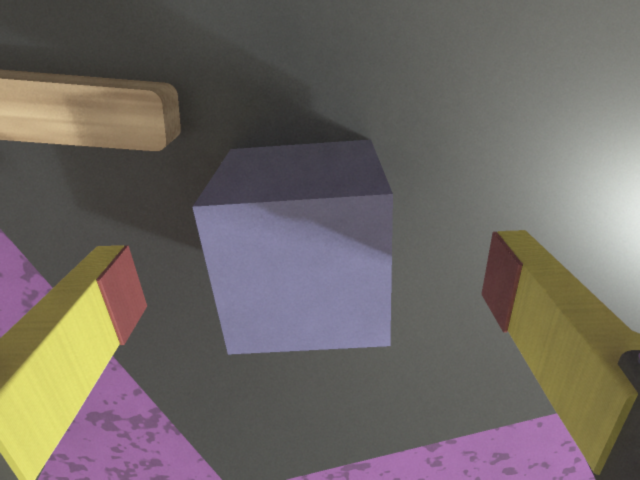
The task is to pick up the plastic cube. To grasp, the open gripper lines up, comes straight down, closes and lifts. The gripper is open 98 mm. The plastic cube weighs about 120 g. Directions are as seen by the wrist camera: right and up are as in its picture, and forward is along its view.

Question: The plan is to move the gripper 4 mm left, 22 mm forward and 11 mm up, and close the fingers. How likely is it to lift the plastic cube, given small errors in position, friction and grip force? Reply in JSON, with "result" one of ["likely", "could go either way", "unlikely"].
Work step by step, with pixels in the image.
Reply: Open fingertips: (153, 239) and (446, 228)
Their height above the table: 25 mm
Way in: clear.
The fingers overlap it by 26 mm from their tips.
Width at the pads: 50 mm
Once gripped, the pads press on it head-on.
Weight: about 120 g
Center of mass: (304, 239), 2 mm horizontally from the middle of where it's gripped
The pads can hold that.
Answer: {"result": "likely"}
